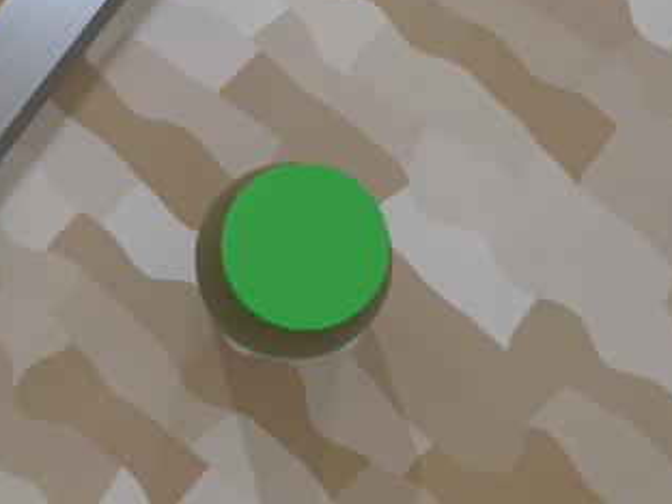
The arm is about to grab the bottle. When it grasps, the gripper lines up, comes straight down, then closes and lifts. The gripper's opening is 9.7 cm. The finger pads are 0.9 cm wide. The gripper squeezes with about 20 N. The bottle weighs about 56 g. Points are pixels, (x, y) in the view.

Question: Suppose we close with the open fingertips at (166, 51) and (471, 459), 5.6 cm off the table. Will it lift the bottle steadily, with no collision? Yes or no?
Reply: Yes
